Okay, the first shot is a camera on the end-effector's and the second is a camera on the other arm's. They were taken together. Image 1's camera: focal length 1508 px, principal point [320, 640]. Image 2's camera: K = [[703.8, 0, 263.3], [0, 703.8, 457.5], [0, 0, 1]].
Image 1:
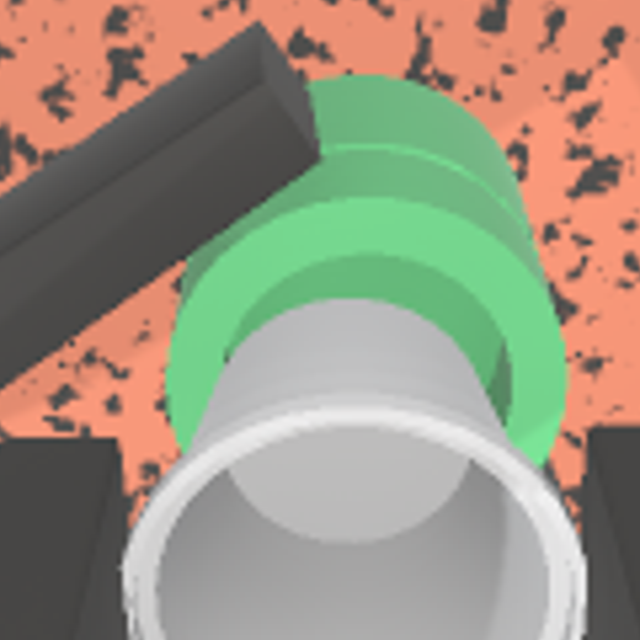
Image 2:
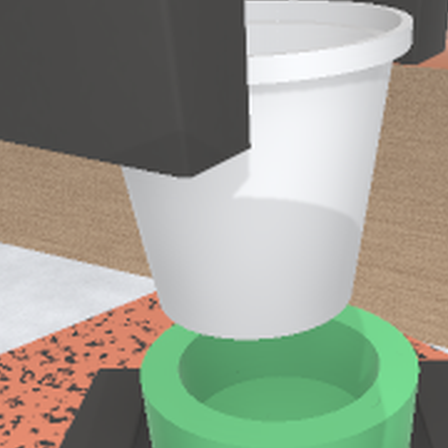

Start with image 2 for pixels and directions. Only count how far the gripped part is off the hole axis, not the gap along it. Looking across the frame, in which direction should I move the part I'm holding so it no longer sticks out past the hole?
To the right.

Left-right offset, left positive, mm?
2.7 mm
